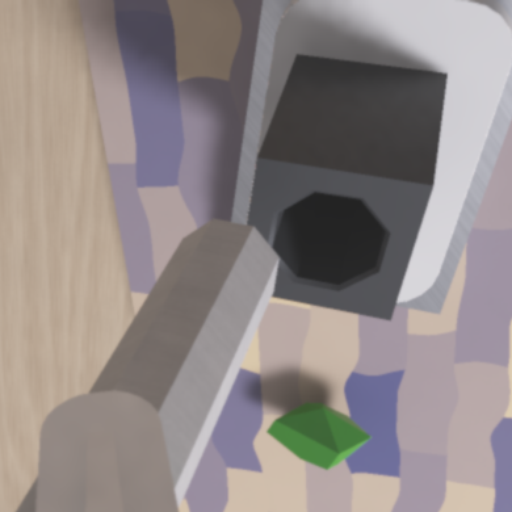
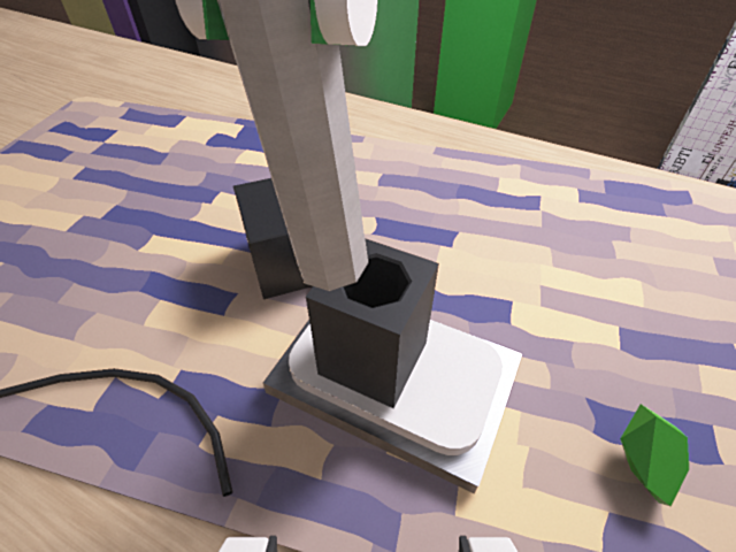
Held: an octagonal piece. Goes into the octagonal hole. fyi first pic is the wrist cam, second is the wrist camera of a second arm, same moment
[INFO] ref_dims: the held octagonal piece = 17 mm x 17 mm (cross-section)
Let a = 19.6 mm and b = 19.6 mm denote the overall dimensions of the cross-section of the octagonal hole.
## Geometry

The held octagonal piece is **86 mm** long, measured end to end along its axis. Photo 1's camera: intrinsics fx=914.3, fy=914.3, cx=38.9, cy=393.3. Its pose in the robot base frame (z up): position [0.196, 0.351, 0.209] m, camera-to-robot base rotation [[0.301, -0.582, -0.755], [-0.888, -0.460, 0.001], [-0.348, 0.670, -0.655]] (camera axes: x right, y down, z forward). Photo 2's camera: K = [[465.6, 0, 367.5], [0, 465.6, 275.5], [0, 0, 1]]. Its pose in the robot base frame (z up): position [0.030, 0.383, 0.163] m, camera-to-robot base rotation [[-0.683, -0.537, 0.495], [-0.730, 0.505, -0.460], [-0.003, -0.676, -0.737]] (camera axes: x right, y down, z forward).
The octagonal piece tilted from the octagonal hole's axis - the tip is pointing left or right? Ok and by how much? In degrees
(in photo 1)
4° right

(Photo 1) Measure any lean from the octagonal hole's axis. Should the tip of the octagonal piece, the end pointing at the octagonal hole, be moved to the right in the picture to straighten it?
No

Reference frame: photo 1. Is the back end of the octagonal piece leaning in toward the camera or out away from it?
toward

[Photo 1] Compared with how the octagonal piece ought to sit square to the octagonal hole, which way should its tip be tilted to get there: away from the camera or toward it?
Toward it

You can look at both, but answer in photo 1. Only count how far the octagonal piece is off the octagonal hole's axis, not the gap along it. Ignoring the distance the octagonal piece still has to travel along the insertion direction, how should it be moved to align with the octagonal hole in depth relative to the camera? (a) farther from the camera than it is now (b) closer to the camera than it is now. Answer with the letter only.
a

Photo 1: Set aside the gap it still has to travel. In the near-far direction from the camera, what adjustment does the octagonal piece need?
Move it farther from the camera.

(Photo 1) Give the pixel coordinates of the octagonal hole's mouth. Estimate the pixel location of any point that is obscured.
[326, 242]

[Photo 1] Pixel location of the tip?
[227, 265]

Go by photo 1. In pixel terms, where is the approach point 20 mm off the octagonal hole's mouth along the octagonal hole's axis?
[310, 307]

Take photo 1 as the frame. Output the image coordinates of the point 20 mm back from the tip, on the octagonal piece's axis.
[194, 328]

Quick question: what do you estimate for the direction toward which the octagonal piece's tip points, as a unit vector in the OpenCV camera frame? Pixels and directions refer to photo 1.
[0.41, -0.61, 0.68]

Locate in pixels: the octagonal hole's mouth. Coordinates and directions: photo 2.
[374, 279]

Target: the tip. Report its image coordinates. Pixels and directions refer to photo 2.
[332, 263]

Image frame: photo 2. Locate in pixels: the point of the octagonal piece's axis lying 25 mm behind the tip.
[315, 185]

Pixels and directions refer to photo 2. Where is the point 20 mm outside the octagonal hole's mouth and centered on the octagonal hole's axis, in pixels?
[375, 230]

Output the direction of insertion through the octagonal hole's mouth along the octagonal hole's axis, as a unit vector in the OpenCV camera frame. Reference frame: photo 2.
[0.00, 0.68, 0.74]

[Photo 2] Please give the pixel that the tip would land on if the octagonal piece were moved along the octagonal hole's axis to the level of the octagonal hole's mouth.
[336, 309]

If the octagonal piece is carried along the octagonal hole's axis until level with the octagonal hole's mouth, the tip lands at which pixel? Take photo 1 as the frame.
[249, 207]
